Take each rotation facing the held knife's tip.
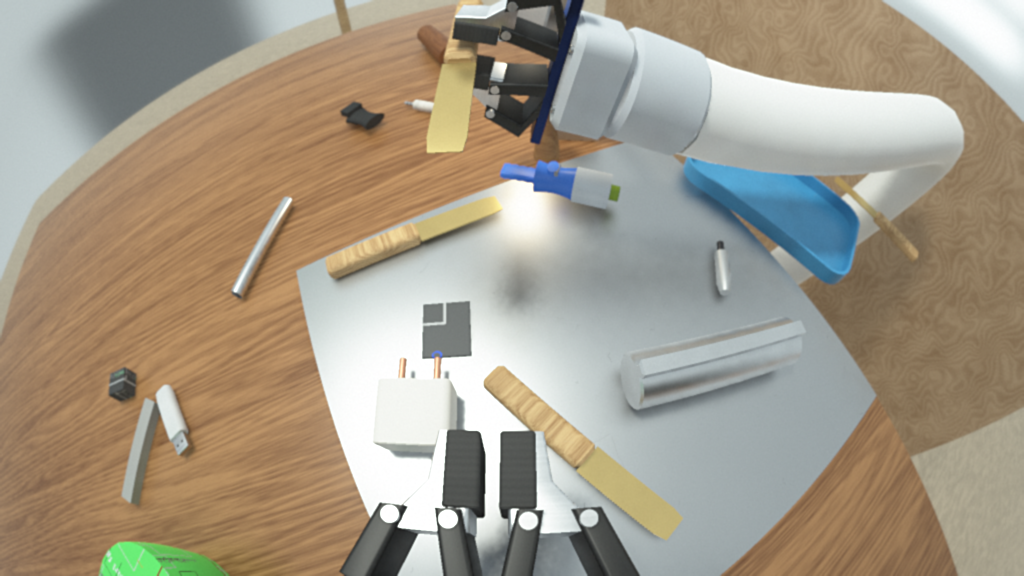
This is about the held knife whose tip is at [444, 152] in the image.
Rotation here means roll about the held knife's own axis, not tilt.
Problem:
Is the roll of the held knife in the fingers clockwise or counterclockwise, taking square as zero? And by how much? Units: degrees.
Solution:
12.0° counterclockwise
